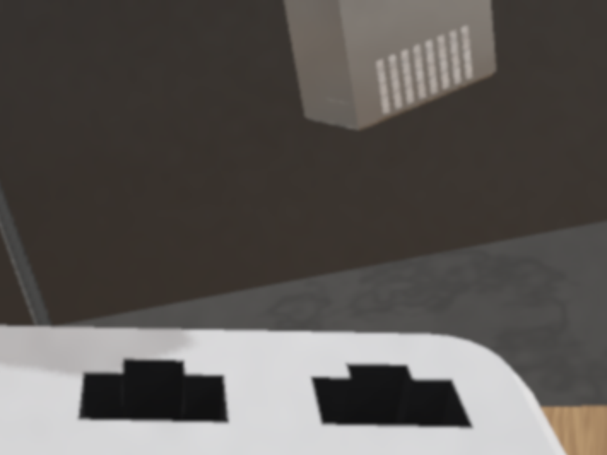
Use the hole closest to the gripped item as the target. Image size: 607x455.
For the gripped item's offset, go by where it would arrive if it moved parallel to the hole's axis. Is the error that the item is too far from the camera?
Yes
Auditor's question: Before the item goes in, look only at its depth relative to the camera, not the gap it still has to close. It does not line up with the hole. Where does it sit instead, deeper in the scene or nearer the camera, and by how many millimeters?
Deeper in the scene, 3.7 mm
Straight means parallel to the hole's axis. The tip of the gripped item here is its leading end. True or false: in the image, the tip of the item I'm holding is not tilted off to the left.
True
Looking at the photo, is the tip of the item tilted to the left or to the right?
To the right.
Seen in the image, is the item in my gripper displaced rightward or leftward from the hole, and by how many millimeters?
Leftward, 3.3 mm
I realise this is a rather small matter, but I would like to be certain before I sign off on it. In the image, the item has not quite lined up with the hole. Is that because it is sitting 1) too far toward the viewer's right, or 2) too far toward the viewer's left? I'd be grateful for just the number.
2
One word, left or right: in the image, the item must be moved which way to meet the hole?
right
